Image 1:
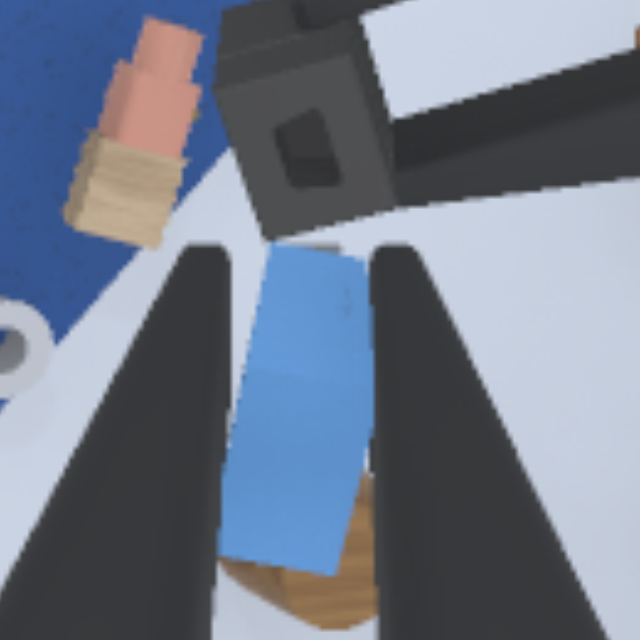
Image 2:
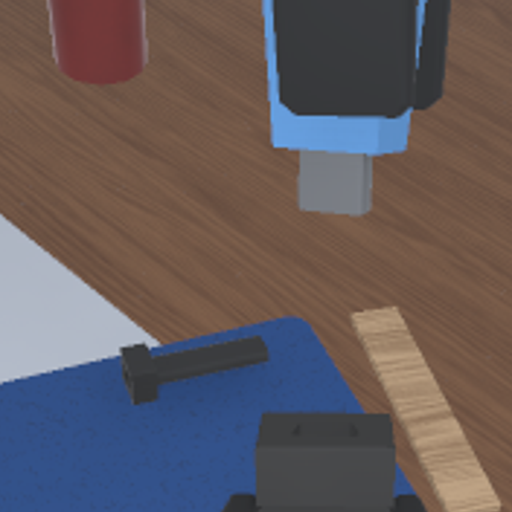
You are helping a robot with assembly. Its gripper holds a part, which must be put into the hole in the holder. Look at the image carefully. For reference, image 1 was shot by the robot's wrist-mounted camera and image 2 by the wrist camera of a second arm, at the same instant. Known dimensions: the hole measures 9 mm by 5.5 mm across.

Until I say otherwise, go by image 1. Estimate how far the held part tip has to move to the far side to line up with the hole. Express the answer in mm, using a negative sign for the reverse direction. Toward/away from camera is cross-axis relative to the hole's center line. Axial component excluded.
+1.3
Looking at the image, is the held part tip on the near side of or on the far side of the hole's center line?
near side
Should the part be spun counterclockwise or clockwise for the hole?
Counterclockwise
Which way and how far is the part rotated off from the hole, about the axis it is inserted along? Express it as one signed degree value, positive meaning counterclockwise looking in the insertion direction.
-27.4°
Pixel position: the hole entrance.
(306, 152)
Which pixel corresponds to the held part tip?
(305, 280)
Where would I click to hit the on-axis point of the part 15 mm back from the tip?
(299, 368)
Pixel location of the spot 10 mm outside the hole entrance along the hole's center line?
(305, 197)
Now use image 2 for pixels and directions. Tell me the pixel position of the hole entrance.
(325, 429)
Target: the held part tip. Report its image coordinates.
(337, 210)
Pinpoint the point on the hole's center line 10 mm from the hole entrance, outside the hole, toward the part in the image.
(326, 356)
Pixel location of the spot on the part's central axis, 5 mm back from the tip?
(338, 167)
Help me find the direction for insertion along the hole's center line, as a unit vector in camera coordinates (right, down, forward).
[-0.01, 0.91, 0.42]
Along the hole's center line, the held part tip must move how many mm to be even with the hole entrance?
28.6 mm
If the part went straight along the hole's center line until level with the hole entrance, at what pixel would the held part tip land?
(335, 430)
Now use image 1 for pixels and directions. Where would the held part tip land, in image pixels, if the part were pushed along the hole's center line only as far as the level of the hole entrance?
(307, 141)
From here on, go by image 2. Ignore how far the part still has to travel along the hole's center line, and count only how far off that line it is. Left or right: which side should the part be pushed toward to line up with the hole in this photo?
left
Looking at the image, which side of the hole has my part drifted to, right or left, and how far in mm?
Right, 1.2 mm
